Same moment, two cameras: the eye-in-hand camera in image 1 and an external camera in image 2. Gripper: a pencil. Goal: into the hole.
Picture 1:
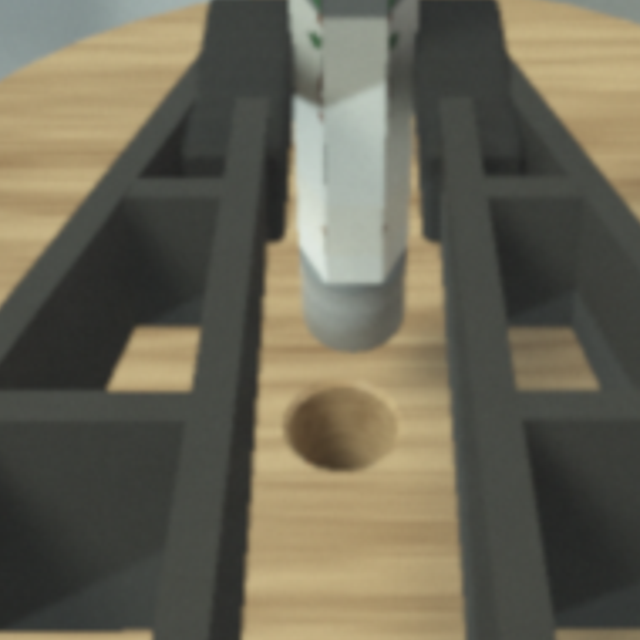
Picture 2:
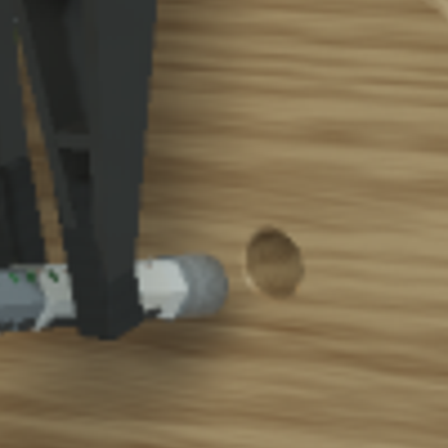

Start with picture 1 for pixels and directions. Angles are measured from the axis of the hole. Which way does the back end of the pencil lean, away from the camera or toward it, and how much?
Toward the camera, 9 degrees.

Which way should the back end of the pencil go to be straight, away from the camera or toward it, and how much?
Away from the camera, 9 degrees.

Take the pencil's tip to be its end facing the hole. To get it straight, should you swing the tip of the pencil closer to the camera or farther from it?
closer

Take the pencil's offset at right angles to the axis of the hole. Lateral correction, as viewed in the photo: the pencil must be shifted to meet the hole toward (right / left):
Left

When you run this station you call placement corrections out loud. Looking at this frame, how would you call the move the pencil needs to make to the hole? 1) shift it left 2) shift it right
1

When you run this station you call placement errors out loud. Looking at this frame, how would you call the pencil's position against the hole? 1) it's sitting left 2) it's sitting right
2
